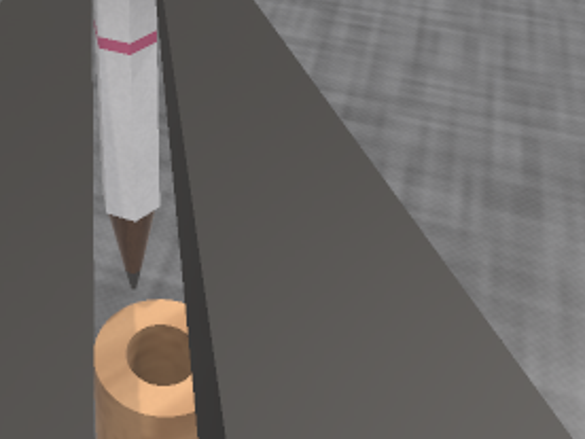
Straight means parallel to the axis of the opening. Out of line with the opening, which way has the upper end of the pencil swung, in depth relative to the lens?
Toward the lens

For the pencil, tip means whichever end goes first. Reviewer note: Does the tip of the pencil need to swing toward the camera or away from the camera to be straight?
The tip needs to swing 3° toward the camera.

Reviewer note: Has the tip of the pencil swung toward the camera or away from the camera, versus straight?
The tip has swung 3° away from the camera.

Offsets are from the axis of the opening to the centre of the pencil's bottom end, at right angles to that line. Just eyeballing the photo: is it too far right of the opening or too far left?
It's too far left.

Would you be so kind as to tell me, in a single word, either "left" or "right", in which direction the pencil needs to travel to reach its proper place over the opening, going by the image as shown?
right

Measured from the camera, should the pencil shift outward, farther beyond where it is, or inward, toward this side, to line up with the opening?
Inward

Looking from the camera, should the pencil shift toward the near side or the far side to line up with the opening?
Near side
